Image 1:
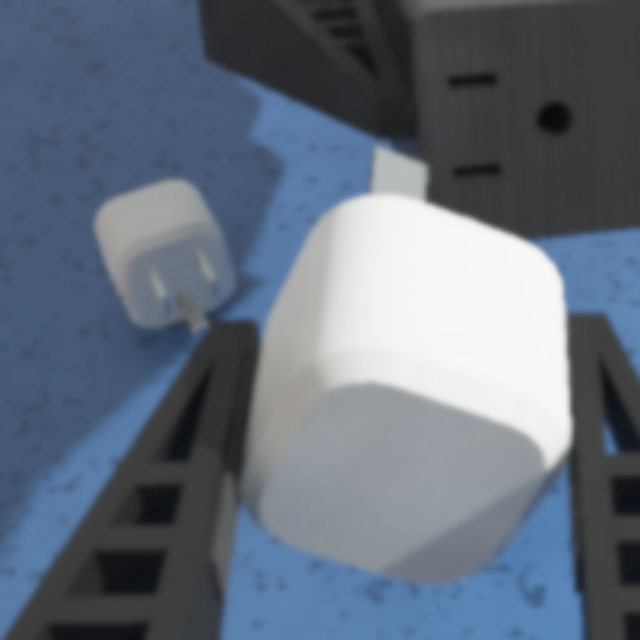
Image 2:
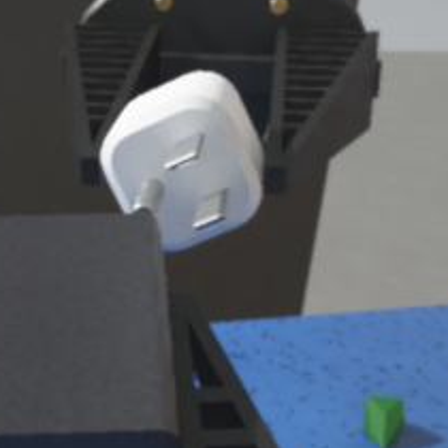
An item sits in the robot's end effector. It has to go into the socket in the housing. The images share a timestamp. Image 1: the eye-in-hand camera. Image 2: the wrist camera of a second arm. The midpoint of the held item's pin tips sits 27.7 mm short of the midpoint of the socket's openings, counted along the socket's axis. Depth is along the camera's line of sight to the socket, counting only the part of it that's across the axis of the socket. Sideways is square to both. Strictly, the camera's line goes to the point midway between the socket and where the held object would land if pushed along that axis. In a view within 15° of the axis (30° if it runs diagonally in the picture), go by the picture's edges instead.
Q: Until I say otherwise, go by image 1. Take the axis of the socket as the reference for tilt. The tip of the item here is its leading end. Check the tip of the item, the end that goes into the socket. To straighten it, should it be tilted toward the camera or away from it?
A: Away from it
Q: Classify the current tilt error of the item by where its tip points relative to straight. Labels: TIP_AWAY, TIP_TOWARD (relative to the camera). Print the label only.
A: TIP_TOWARD
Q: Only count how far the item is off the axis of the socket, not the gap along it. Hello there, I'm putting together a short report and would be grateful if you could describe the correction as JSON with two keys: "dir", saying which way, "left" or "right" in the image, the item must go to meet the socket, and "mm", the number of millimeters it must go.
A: {"dir": "right", "mm": 16.0}
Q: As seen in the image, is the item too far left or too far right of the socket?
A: Too far left
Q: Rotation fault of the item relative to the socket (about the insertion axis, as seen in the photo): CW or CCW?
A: CW
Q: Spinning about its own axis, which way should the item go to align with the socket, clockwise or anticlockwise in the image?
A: It should go anticlockwise.
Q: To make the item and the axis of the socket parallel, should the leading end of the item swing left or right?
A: Left
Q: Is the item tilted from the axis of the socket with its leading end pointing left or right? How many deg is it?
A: Right, 16°
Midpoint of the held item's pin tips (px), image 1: (417, 214)
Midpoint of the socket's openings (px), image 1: (512, 123)
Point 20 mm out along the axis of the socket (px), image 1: (540, 166)
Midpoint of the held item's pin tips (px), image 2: (170, 203)
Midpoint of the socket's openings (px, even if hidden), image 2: (81, 293)
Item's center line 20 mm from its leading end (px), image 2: (181, 174)
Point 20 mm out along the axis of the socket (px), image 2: (81, 221)
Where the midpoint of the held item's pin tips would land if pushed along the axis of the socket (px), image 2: (181, 299)
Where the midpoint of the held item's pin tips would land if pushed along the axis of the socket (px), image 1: (391, 149)
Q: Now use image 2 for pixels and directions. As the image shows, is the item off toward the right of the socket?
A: Yes
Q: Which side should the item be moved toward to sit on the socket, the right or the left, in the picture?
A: left
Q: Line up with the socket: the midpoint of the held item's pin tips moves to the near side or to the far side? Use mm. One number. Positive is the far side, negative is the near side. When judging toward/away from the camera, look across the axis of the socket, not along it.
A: -2.6
